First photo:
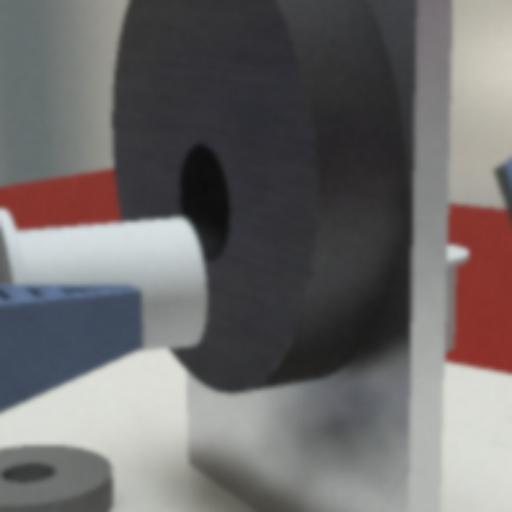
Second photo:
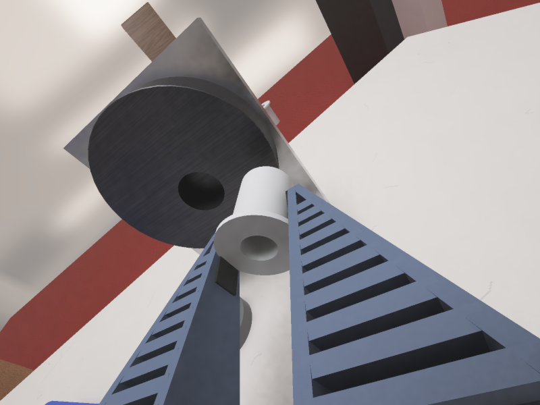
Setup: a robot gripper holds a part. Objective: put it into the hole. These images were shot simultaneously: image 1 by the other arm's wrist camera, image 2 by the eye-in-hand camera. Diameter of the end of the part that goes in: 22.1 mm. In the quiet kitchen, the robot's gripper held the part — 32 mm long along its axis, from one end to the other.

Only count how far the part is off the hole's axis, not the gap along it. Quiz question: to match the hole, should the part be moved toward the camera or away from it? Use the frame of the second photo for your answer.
Away from it
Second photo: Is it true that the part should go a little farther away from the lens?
Yes
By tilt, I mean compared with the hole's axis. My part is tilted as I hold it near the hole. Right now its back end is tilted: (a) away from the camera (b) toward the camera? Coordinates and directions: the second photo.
a
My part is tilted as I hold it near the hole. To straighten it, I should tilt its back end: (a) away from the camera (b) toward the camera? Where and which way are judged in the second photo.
b
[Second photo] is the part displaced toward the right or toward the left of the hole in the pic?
toward the right
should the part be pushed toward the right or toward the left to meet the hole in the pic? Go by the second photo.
toward the left
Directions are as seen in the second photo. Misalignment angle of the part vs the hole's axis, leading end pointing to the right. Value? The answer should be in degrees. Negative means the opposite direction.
4
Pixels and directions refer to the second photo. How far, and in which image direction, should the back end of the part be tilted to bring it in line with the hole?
4° to the right
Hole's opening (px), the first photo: (204, 202)
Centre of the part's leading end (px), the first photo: (185, 282)
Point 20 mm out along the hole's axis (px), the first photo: (112, 211)
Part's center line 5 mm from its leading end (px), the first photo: (157, 284)
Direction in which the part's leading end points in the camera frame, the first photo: [0.93, -0.11, 0.34]
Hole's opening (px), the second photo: (201, 192)
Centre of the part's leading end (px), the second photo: (267, 188)
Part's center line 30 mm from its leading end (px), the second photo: (259, 243)
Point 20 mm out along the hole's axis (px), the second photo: (193, 216)
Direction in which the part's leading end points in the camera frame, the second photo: [0.07, -0.64, 0.76]
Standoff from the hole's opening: 21.7 mm
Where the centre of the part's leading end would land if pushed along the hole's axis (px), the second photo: (266, 164)
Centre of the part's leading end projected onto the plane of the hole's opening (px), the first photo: (294, 268)
